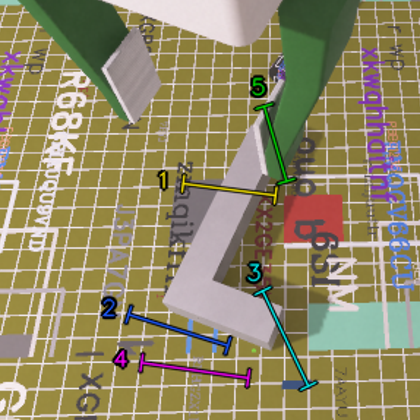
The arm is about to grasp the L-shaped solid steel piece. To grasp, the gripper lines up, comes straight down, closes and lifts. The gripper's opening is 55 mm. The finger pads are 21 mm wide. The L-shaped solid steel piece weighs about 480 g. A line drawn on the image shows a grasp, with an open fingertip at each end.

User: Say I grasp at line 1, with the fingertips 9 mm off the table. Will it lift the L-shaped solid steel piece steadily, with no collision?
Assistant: Yes
